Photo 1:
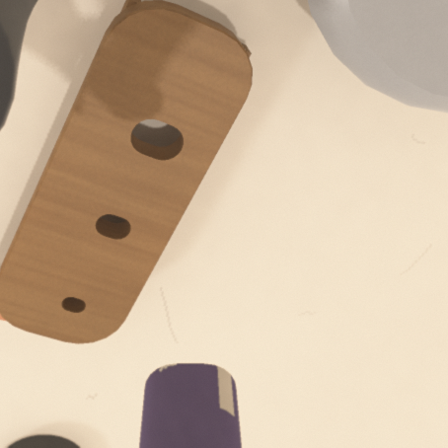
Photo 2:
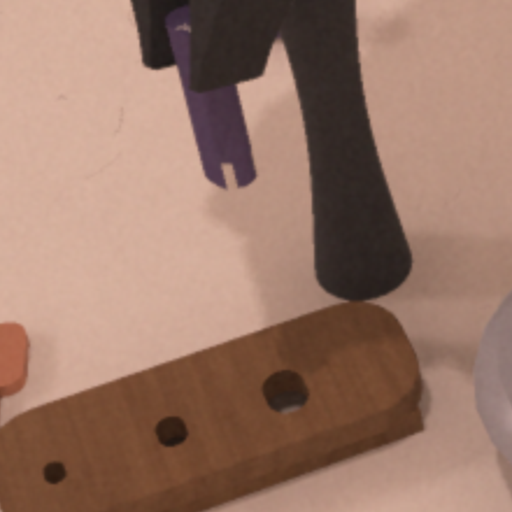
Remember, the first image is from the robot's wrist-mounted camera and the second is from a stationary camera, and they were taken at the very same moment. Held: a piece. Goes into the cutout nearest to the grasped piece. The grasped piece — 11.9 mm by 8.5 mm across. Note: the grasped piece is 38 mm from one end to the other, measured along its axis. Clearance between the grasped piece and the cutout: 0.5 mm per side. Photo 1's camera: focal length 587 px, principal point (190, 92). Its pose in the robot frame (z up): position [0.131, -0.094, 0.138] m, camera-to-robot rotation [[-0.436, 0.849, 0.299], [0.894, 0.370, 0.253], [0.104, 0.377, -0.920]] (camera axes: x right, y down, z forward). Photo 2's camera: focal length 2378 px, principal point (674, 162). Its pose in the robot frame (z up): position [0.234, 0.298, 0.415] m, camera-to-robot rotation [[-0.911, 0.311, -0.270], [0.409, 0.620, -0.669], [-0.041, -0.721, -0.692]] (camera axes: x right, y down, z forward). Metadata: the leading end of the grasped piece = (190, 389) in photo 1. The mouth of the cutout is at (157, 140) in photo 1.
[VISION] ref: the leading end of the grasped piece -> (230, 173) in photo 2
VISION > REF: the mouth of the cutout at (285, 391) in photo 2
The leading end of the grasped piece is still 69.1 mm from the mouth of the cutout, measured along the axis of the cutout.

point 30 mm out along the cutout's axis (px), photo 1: (165, 211)
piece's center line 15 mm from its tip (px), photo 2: (216, 114)
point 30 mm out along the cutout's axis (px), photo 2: (263, 300)
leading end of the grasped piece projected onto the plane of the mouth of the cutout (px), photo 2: (283, 395)
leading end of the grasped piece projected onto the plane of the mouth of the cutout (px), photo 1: (160, 144)
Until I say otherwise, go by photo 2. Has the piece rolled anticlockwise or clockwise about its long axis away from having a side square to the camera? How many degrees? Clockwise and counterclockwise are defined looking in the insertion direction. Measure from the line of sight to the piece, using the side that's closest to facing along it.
anticlockwise, 33 degrees
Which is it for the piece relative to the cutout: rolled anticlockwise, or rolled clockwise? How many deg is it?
anticlockwise, 26 degrees
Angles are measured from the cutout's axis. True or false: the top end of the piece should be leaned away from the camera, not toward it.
False
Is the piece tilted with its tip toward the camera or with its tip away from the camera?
It's tilted 7° with its tip toward the camera.
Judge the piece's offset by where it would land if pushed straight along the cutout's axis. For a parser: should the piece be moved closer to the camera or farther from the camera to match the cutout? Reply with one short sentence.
It should be moved farther from the camera.
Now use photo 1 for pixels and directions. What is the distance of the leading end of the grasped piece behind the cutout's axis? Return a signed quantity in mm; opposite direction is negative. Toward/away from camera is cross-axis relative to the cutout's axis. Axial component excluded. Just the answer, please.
+1.2
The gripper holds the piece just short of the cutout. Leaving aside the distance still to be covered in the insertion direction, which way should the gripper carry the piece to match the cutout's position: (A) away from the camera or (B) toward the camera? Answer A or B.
B
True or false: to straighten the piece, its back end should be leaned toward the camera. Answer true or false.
false
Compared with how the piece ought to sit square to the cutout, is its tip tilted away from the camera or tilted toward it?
Away from the camera
